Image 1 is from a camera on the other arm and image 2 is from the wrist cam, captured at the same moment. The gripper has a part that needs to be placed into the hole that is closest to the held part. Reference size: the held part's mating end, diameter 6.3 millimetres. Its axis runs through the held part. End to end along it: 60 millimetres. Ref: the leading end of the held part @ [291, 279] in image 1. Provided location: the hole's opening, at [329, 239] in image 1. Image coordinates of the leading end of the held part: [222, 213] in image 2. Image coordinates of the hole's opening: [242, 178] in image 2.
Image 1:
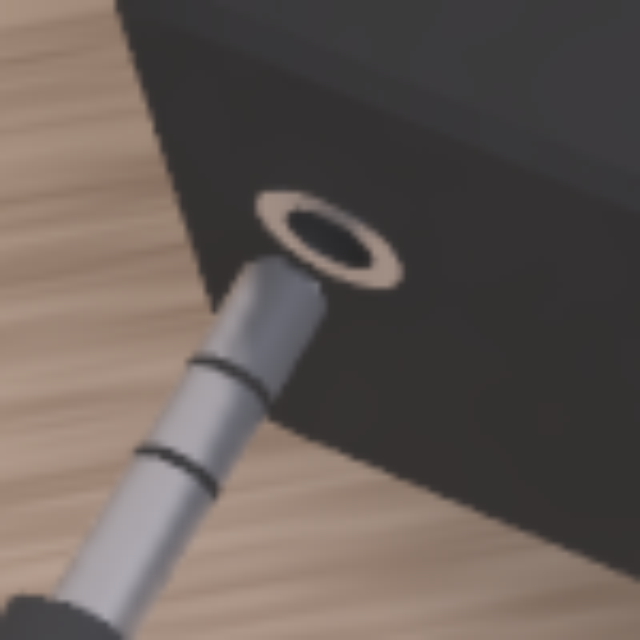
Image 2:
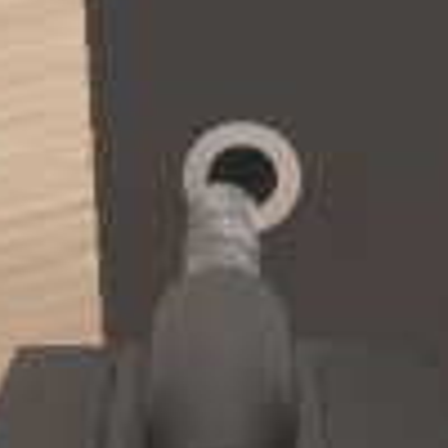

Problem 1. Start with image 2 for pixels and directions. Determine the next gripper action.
Tilt the part's tail end 4.1 degrees farther from the camera, pivoting on its tip. Move the part 1.6 mm right and 2.6 mm closer to the camera. Then push it straight in.
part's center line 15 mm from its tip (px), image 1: [188, 453]
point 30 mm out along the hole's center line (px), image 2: [235, 309]
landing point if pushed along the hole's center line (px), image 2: [223, 202]
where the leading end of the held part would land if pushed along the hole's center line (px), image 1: [310, 246]
